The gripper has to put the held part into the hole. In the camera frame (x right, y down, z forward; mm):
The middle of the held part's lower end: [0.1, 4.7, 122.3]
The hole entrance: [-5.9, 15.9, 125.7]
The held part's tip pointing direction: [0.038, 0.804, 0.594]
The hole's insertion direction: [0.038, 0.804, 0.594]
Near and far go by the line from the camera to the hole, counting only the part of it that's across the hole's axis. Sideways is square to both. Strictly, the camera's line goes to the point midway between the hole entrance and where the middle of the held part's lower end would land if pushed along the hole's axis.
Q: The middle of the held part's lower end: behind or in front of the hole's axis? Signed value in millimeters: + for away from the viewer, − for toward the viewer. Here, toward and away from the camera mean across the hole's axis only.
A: 3.5
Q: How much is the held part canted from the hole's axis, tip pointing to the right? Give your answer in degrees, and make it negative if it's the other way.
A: 0.0
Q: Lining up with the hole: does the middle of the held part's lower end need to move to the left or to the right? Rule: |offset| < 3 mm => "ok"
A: left
